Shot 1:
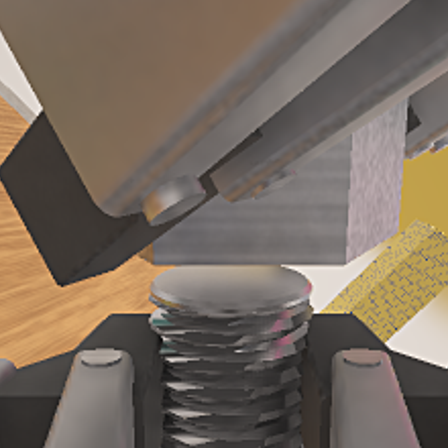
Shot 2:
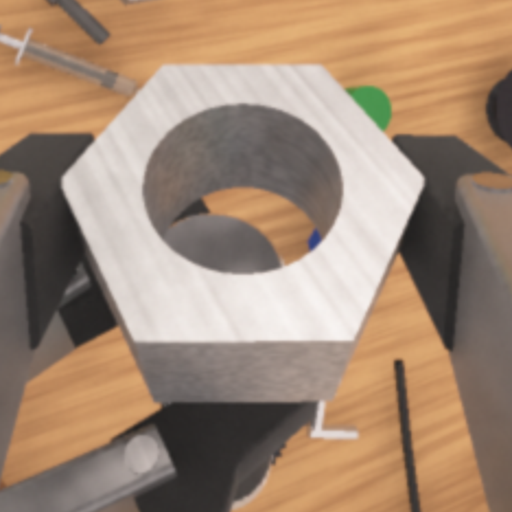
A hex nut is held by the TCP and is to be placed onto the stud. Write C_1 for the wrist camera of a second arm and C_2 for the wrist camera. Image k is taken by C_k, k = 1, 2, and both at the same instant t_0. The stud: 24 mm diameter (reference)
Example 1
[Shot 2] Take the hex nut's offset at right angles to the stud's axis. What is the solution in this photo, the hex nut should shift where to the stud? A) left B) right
A
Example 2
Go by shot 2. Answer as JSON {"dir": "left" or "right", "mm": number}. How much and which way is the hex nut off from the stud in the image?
{"dir": "right", "mm": 5}
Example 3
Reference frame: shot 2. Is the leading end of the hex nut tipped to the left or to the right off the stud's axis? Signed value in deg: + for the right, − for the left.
0
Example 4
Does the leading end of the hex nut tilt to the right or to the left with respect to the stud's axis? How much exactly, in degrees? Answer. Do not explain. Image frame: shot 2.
0°
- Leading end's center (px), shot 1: [246, 234]
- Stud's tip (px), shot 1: [231, 279]
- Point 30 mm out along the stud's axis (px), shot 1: [230, 54]
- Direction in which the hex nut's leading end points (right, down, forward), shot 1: [0.00, 0.96, 0.28]
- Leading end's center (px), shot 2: [242, 259]
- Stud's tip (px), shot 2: [211, 278]
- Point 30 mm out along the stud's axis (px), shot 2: [202, 163]
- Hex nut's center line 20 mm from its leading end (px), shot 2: [243, 182]
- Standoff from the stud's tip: 6 mm
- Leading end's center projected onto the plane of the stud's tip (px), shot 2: [242, 277]
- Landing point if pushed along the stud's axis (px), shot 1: [245, 271]
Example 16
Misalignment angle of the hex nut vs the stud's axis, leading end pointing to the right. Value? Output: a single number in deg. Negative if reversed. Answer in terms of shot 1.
0
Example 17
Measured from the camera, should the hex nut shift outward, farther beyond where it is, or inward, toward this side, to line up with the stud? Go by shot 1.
Inward
